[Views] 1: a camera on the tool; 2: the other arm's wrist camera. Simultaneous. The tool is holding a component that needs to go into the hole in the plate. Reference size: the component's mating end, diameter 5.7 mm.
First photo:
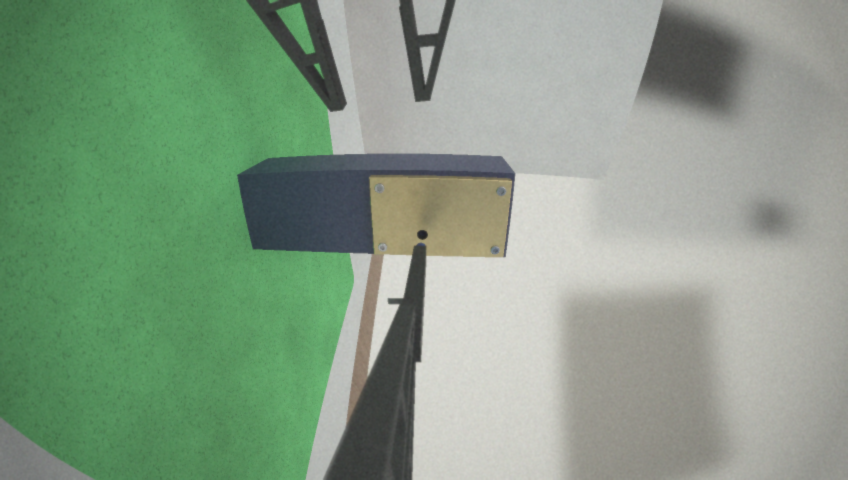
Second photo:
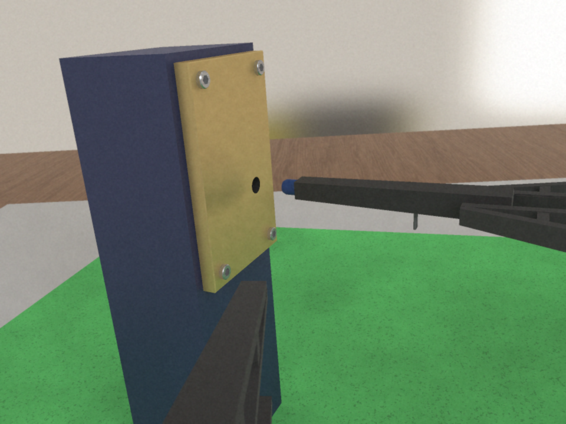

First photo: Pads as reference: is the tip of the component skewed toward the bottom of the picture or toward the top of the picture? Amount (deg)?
0 degrees

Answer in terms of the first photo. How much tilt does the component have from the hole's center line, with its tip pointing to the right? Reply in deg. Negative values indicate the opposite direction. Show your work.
Tip at (421,246)
30 mm back along its center line: (417,278)
If it were straight, that would be at (417,278)
The difference has a component of 0.0 px to the right
At about 2.25 px/mm, that's 0.0 / 2.25 = 0.0 mm
Its rear end leans asin(0.0 / 30) = 0° that way
Answer: 0

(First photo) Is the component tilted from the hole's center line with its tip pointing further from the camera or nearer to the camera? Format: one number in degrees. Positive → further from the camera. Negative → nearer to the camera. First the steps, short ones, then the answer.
If it were straight, the component would be seen about 28° from end-on
It's seen about 28° from end-on
Its rear end leans 28 - 28 = 0°
Answer: 0

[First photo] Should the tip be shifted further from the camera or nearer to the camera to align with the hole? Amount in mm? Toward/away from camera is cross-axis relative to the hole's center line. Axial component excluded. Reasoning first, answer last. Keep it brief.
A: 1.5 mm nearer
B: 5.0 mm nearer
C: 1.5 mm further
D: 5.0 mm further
The first photo: tip at (421,246), hole at (422,234)
The second photo: tip at (284,186), hole at (256,185)
Let g be the gap along the axis, d the offset away from the first photo's camera, and s the offset to the right in the first photo
s ≈ 0.1 mm
In the first photo it looks 6.1 mm out along the axis: 0.44 g + 0.9 d = 6.1
In the second photo it looks 10.2 mm out along the axis: 0.88 g + 0.47 d - 0.11 s = 10.2
Solving: g = 10.8 mm, d = 1.5 mm
Answer: A

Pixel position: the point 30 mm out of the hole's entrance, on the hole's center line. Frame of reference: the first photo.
(418,262)

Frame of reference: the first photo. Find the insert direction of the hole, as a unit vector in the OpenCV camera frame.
[0.05, -0.45, 0.89]

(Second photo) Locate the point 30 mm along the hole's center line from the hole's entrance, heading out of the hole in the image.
(332,191)

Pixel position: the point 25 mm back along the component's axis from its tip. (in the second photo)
(350,192)

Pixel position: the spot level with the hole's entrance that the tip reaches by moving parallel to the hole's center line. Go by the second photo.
(257,184)

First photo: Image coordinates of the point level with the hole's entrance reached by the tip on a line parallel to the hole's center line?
(422,237)
